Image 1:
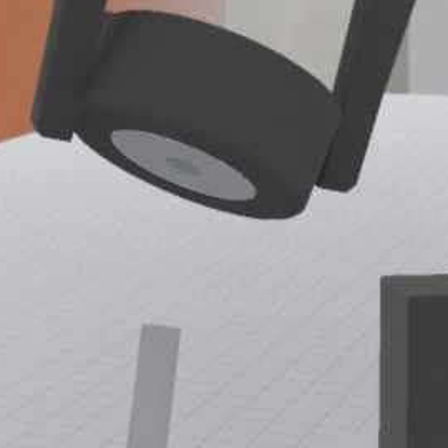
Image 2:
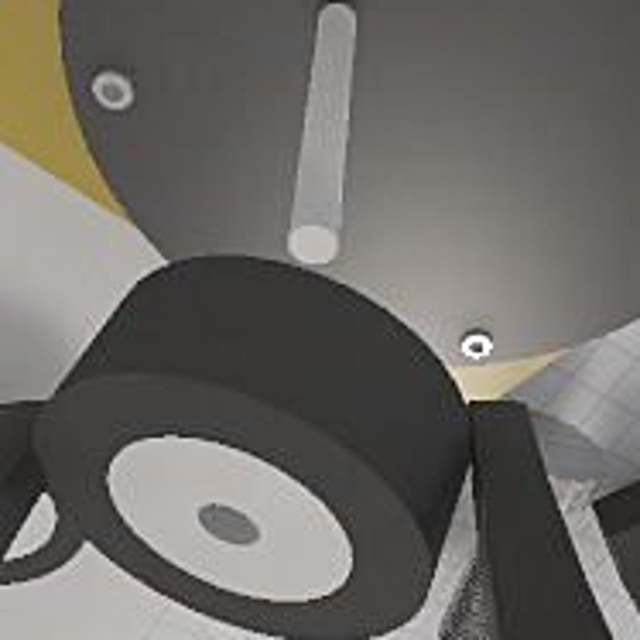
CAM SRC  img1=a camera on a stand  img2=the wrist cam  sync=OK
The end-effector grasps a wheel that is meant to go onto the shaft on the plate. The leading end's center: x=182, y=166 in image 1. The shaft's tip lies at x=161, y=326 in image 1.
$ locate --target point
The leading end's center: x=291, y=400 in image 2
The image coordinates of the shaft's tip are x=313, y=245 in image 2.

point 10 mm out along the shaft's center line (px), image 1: x=170, y=255
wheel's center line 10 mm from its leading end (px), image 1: x=208, y=103
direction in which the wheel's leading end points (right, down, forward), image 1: [-0.39, 0.88, -0.26]
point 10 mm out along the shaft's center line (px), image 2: x=306, y=304
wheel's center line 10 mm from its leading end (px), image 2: x=251, y=479
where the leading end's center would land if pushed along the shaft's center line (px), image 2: x=308, y=250
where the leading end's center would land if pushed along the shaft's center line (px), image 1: x=163, y=327
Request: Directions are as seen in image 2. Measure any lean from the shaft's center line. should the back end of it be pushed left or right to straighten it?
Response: right
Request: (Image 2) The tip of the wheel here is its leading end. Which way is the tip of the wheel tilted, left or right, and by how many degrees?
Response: Right, 16 degrees
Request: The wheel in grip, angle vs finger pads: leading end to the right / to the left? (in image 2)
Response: right
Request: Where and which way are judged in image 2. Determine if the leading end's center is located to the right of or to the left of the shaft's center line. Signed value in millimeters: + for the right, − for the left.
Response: -0.4
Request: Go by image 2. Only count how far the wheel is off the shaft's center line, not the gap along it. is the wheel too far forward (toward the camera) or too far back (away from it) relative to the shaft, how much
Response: too far back, 0.8 mm
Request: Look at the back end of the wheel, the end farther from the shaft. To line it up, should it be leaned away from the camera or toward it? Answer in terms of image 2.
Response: Toward it
